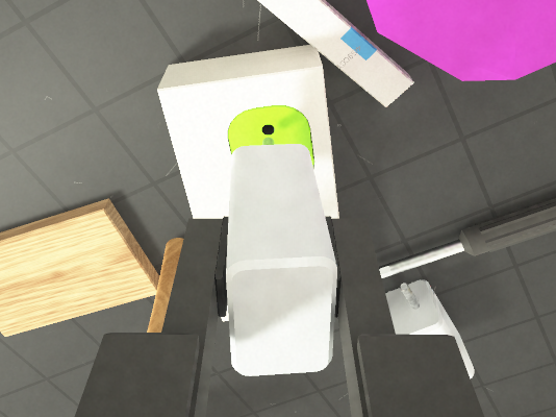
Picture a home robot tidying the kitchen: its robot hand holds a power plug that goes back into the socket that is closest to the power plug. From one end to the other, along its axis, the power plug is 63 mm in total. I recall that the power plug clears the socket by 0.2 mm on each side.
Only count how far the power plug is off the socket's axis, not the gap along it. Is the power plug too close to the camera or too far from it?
Too far
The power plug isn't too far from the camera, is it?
Yes, it is.
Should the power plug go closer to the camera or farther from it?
Closer
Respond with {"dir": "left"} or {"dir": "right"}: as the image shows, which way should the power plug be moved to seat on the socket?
{"dir": "right"}
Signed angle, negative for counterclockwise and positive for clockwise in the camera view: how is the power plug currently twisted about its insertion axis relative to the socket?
8°
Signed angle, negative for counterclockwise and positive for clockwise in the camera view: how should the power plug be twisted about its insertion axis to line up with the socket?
-8°
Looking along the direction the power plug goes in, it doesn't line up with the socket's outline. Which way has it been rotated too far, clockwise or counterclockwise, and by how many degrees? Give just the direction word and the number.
clockwise 8
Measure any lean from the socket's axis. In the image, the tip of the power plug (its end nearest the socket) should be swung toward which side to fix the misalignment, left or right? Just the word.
right
